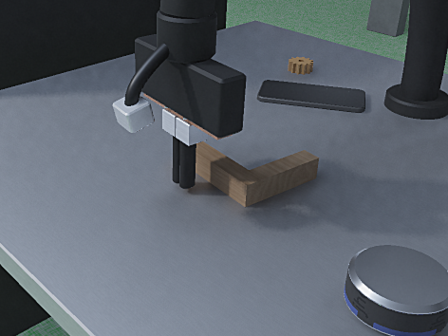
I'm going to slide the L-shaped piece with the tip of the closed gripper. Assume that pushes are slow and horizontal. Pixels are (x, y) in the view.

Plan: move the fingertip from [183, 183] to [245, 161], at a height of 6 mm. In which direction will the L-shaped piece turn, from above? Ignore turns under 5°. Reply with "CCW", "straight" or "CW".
CW

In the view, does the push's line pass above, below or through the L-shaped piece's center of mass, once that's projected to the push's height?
Above it

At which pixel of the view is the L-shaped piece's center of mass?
[240, 169]

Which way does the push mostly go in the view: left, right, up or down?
right
